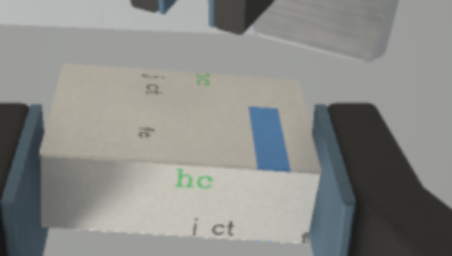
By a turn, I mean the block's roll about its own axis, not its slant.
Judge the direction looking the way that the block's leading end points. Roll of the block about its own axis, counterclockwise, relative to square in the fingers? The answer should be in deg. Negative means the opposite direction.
-5
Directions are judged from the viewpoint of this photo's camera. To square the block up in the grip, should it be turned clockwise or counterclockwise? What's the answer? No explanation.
counterclockwise
